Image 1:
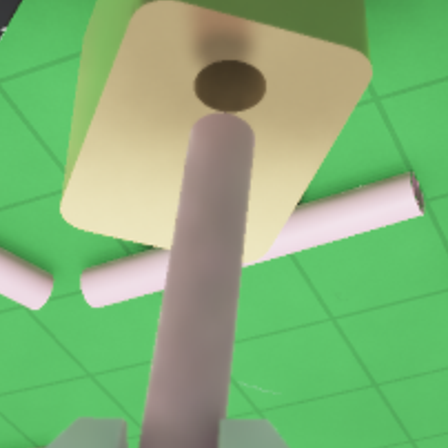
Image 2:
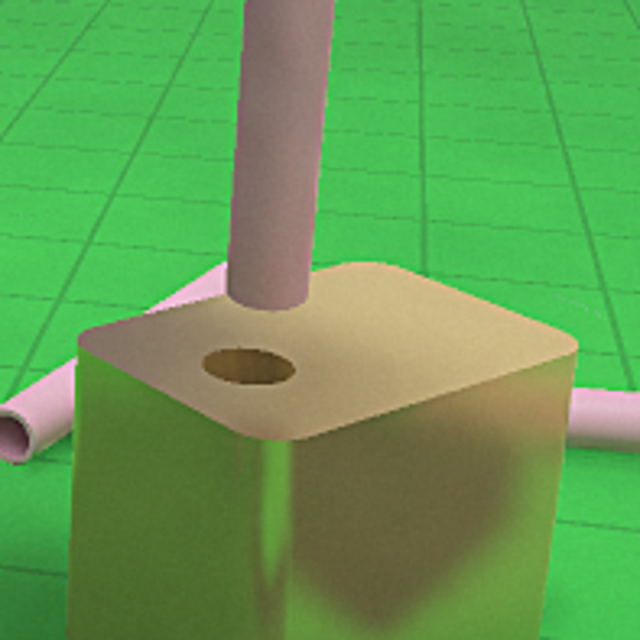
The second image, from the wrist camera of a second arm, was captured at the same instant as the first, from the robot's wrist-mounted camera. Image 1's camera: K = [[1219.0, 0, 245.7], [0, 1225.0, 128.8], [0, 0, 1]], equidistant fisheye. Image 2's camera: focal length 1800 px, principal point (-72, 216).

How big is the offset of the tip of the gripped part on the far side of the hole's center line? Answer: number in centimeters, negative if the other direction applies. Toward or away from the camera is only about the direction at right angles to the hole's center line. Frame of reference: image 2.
0.06
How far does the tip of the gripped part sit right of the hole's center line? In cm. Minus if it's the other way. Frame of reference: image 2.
0.12
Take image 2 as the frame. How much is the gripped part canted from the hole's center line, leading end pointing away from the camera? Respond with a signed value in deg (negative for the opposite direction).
9
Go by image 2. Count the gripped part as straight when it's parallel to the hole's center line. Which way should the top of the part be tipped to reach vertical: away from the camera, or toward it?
away
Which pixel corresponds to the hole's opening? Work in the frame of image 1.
(230, 86)
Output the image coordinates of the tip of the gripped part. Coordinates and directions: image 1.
(222, 138)
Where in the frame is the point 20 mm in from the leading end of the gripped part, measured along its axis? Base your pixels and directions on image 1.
(206, 258)
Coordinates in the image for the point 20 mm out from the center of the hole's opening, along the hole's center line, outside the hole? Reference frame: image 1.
(228, 214)
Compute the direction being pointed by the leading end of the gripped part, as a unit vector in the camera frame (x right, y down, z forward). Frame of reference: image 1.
[0.07, -0.62, 0.78]
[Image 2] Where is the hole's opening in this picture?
(248, 366)
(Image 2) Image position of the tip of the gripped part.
(266, 290)
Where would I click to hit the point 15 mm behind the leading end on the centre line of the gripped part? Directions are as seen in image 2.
(278, 146)
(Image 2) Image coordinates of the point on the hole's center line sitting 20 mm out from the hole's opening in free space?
(262, 166)
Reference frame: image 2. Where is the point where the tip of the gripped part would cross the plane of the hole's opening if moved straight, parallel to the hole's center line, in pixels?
(261, 365)
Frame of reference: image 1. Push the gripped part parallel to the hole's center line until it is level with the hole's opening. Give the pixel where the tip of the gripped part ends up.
(223, 92)
